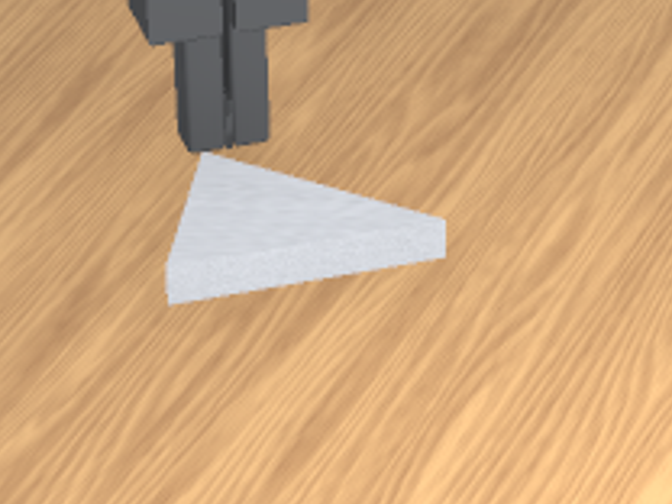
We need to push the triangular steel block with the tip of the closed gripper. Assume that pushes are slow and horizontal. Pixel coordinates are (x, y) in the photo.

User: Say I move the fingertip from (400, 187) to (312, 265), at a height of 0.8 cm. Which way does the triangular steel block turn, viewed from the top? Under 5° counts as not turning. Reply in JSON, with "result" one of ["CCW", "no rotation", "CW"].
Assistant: {"result": "CW"}
